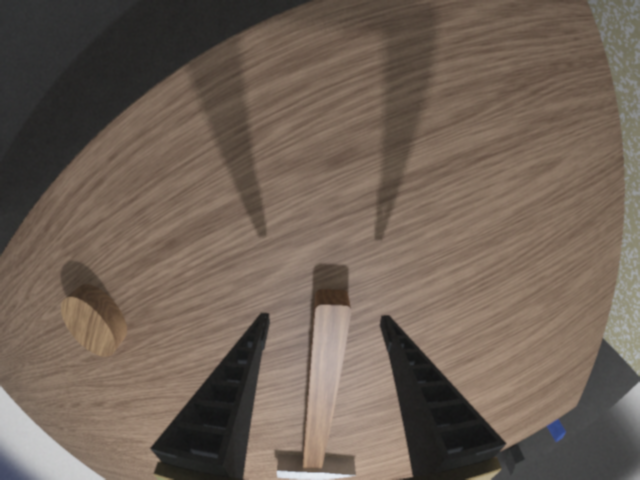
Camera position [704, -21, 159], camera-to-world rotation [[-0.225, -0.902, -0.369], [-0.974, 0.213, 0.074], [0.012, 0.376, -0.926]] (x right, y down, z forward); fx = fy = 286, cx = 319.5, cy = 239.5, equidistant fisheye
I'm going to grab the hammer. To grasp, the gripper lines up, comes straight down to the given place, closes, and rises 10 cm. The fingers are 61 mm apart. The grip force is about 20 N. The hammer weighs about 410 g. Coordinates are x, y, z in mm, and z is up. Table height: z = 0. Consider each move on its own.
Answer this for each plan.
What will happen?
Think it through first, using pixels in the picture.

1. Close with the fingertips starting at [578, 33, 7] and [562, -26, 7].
Open fingertips: [283, 336] and [369, 338]
Their height above the table: 7 mm
Way in: clear.
The fingers overlap it by 11 mm from their tips.
Width at the pads: 21 mm
Once gripped, the pads press on it head-on.
Weight: about 410 g
Center of mass: [310, 461], 204 mm horizontally from the middle of where it's gripped
That's more twist than the pads can resist.
Answer: It swings in the fingers, since they grip too far from its center of mass.

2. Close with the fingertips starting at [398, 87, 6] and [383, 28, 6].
Open fingertips: [286, 451] and [339, 452]
Their height above the table: 6 mm
Way in: clear.
The fingers overlap it by 12 mm from their tips.
Width at the pads: 21 mm
Once gripped, the pads press on it head-on.
Weight: about 410 g
Center of mass: [310, 461], 17 mm horizontally from the middle of where it's gripped
The pads can hold that.
Answer: It's held firmly, and lifts cleanly.

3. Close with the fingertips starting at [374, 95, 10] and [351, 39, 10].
Open fingertips: [286, 461] and [336, 464]
Their height above the table: 10 mm
Way in: a finger hits the hammer at [285, 471].
Answer: A finger hits the hammer on the way in.

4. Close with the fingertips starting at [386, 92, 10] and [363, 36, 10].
Open fingertips: [285, 458] and [336, 461]
Their height above the table: 10 mm
Way in: clear.
The fingers overlap it by 8 mm from their tips.
Width at the pads: 22 mm
Once gripped, the pads press on it about 5° from head-on.
Weight: about 410 g
Center of mass: [310, 461], 2 mm horizontally from the middle of where it's gripped
The pads can hold that.
Answer: It's held firmly, and lifts cleanly.

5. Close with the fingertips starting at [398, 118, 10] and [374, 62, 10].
Open fingertips: [261, 454] and [313, 460]
Their height above the table: 10 mm
Way in: a finger hits the hammer at [313, 466].
Answer: A finger hits the hammer on the way in.

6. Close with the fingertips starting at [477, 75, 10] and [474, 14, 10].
Open fingertips: [273, 420] and [338, 414]
Their height above the table: 10 mm
Way in: clear.
The fingers overlap it by 9 mm from their tips.
Width at the pads: 23 mm
Once gripped, the pads press on it about 10° from head-on.
Weight: about 410 g
Center of mass: [310, 461], 105 mm horizontally from the middle of where it's gripped
That's more twist than the pads can resist.
Answer: It swings in the fingers, since they grip too far from its center of mass.

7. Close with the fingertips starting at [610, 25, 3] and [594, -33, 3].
Open fingertips: [280, 294] and [373, 296]
Their height above the table: 3 mm
Way in: clear.
The fingers overlap it by 16 mm from their tips.
Width at the pads: 21 mm
Once gripped, the pads press on it head-on.
Weight: about 410 g
Center of mass: [310, 461], 237 mm horizontally from the middle of where it's gripped
That's more twist than the pads can resist.
Answer: It swings in the fingers, since they grip too far from its center of mass.

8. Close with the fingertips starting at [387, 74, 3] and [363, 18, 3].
Open fingertips: [300, 452] and [351, 454]
Their height above the table: 3 mm
Way in: clear.
The fingers overlap it by 15 mm from their tips.
Width at the pads: 21 mm
Once gripped, the pads press on it head-on.
Weight: about 410 g
Center of mass: [310, 461], 8 mm horizontally from the middle of where it's gripped
The pads can hold that.
Answer: It's held firmly, and lifts cleanly.
